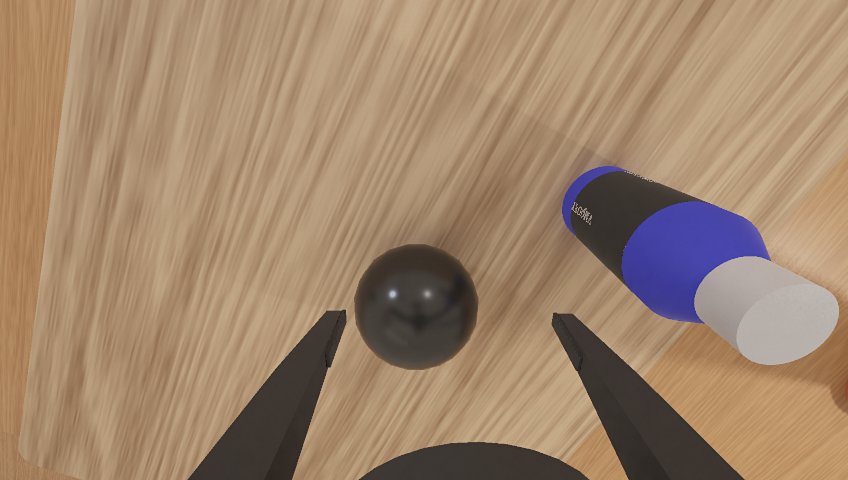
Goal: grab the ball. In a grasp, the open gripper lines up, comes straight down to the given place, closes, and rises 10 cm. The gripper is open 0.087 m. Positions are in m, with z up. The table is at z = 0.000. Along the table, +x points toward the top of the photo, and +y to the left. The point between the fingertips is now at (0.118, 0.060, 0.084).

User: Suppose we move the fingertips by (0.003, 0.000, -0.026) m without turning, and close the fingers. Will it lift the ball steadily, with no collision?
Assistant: No.

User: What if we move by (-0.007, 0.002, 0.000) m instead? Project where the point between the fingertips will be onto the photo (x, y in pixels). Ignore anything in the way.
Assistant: (444, 330)

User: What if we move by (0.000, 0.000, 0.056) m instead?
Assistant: (459, 428)

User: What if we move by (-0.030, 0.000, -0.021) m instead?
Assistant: (445, 344)

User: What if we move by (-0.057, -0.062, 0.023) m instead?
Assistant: (595, 465)

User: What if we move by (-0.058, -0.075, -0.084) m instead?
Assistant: (550, 321)

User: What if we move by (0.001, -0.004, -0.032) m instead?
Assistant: (453, 279)

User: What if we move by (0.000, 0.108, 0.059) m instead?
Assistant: (75, 431)
